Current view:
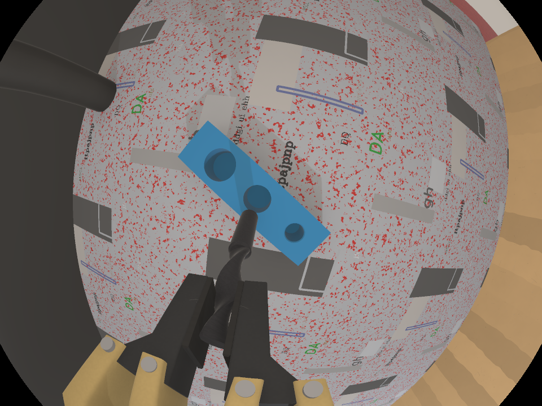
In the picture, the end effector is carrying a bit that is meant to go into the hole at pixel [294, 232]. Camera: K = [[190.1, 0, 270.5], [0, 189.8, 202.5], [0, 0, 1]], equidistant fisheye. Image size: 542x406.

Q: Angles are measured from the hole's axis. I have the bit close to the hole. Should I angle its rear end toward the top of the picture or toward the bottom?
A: Top
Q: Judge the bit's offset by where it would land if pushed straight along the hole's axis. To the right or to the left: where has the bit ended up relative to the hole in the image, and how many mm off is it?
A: To the left, 32.9 mm
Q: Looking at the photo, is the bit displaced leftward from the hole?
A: Yes
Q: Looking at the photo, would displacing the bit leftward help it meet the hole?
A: No
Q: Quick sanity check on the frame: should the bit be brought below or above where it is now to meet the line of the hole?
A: Below
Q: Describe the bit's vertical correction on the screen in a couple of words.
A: Move it down
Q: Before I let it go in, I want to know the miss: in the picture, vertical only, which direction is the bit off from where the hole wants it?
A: Up
